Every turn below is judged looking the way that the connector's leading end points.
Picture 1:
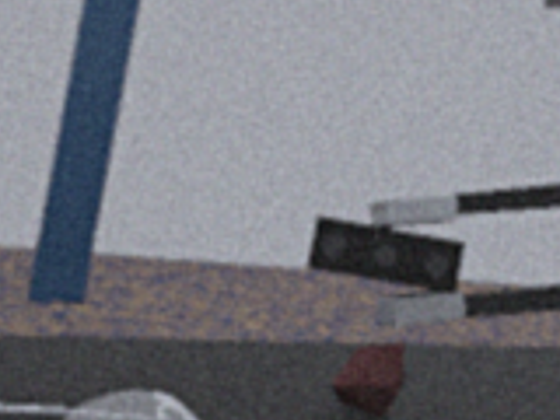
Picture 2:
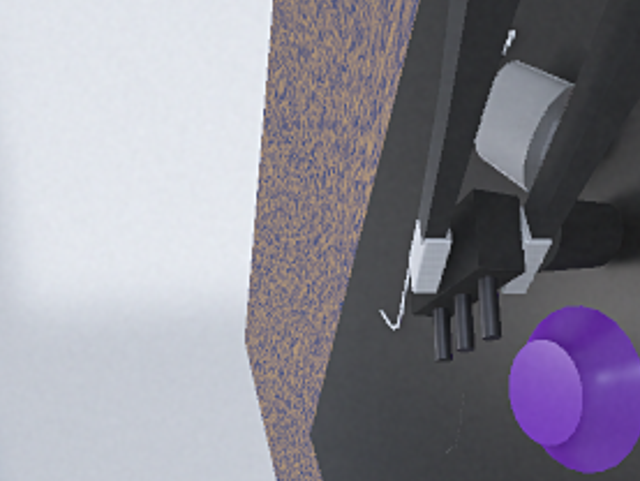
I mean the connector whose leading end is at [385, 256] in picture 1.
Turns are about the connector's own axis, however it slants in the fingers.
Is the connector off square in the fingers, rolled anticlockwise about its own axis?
yes
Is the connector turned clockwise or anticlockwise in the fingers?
anticlockwise
